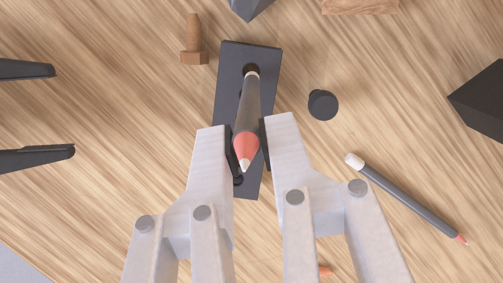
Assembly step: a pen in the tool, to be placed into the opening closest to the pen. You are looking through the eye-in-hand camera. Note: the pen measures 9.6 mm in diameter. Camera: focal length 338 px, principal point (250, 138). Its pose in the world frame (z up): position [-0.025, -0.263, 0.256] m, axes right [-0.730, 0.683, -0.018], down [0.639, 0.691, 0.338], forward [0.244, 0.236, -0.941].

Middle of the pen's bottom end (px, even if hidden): (252, 78)
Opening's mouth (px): (251, 71)
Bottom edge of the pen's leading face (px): (252, 84)
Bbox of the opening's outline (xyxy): [242, 63, 259, 80]
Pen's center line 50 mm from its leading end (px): (250, 94)
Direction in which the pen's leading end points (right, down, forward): [0.02, -0.34, 0.94]
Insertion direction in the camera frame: [0.02, -0.34, 0.94]
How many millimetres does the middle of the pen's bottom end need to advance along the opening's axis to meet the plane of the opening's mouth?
Hard to tell from nearly end-on: about 0 to 13 mm. A side view would settle it.
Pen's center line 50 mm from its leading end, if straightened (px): (250, 94)
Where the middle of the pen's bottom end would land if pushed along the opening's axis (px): (252, 76)
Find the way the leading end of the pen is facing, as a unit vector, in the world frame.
[0.00, 0.00, -1.00]
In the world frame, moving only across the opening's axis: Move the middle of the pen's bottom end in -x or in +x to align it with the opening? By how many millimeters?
-x, 1.6 mm
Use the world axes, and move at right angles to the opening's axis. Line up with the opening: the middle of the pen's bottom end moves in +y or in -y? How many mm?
-y, 2.5 mm
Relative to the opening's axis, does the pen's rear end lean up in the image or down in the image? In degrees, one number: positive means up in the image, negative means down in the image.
0
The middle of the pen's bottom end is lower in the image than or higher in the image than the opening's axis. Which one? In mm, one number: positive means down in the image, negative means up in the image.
+2.9
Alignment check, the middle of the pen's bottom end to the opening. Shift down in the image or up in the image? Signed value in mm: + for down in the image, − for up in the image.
-2.9
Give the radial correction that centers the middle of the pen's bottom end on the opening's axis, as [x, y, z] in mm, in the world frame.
[-1.6, -2.5, 0.0]
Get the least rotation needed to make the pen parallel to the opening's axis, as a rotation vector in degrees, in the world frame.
[0, 0, 0]
